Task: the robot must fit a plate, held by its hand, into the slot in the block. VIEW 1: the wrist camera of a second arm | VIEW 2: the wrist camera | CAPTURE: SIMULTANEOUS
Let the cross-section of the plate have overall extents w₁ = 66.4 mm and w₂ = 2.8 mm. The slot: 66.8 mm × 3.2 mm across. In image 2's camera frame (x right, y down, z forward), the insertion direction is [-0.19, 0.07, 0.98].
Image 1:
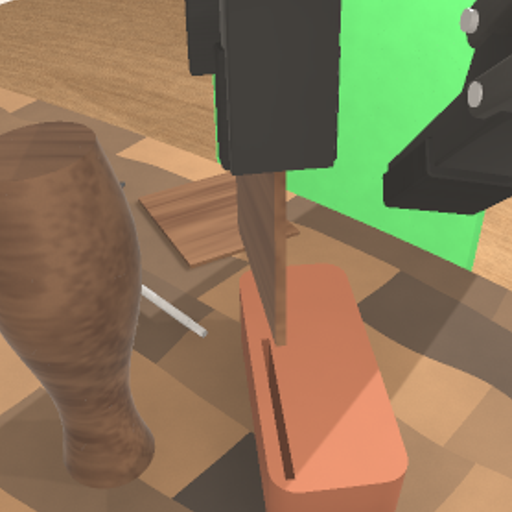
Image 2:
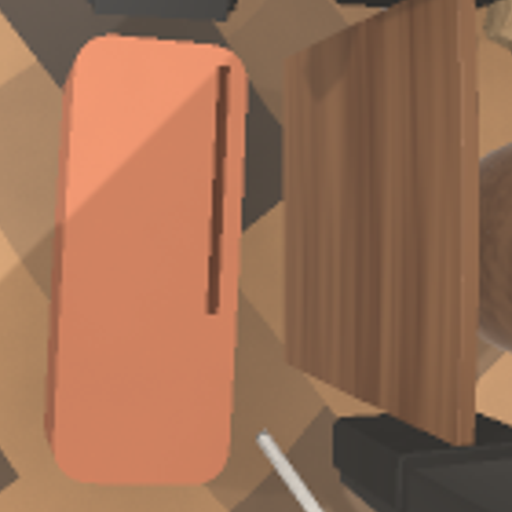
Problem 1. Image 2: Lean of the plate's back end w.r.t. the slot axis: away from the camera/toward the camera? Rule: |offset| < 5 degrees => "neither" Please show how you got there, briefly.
If it were straight, the plate would be seen about 19° from end-on
It's seen about 18° from end-on
Its back end leans 19 - 18 = 1° toward the camera, so its leading end points away from the camera
Answer: neither
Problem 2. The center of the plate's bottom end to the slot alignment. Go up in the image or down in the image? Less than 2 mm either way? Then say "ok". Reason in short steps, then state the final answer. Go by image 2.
Leading end at x=289, y=210, slot at x=218, y=188
Gap along the axis ≈ 47.7 mm
Pushed straight in, it lands at x=233, y=222
Its miss has a component of 37.4 px down in the image
Scale that way ≈ 3.77 px/mm
Offset = 37.4 / 3.77 = 9.9 mm
Answer: up
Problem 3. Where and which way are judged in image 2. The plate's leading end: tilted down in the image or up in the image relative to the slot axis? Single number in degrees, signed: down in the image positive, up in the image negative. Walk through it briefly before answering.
Leading end at x=289, y=210
50 mm back along its center line: x=380, y=210
If it were straight, that would be at x=381, y=190
The difference has a component of 18.8 px down in the image
At about 5.9 px/mm, that's 18.8 / 5.9 = 3.2 mm
Its back end leans asin(3.2 / 50) = 4° that way, so its leading end points up in the image
Answer: -4
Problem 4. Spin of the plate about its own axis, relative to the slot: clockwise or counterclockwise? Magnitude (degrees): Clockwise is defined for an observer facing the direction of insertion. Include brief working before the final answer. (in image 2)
Across its leading end, its midline runs from x=288, y=60 to x=288, y=361
Matched to the slot, that would run from x=297, y=60 to x=279, y=361
So it's rolled about 4° counterclockwise
Answer: 4 degrees counterclockwise
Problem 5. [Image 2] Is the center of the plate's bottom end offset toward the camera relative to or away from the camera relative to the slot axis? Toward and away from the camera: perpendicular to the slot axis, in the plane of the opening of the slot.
away
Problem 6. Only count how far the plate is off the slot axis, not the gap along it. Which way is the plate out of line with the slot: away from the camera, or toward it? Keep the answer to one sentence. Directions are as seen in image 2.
It is out of line away from the camera.
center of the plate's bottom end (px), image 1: x=259, y=280
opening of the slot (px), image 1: x=276, y=402
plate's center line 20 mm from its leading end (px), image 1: x=257, y=224
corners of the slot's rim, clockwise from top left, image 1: x=260, y=339, x=269, y=338, x=295, y=479, x=285, y=480
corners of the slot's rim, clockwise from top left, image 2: x=218, y=64, x=229, y=66, x=218, y=314, x=206, y=313
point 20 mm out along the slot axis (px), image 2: x=238, y=180
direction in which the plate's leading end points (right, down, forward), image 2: [-0.19, 0.00, 0.98]
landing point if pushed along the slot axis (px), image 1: x=260, y=385
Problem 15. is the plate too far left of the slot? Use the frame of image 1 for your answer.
yes
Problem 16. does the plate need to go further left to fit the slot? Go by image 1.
no
